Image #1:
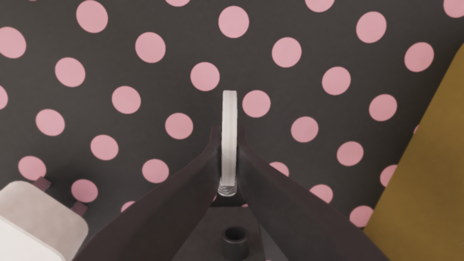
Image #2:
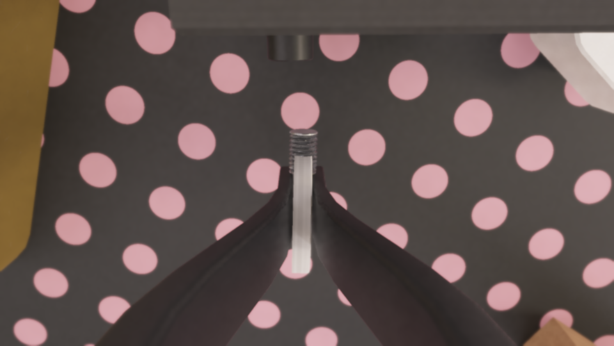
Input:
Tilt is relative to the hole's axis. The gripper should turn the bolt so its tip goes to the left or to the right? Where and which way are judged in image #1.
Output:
So the tip goes to the right.
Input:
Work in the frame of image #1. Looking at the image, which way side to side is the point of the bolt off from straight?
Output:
Left
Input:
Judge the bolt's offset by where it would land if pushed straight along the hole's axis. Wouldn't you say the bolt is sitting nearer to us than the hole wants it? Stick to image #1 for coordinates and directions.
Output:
No
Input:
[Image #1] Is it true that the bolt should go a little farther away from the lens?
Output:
No
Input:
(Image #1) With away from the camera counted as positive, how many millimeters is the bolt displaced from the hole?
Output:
1.4 mm
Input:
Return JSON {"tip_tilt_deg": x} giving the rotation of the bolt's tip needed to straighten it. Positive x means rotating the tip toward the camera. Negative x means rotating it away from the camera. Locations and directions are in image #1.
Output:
{"tip_tilt_deg": 4}
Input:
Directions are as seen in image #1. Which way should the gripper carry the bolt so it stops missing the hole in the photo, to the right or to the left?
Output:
It should carry it to the right.
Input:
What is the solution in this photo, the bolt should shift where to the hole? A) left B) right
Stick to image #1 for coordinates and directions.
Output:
B
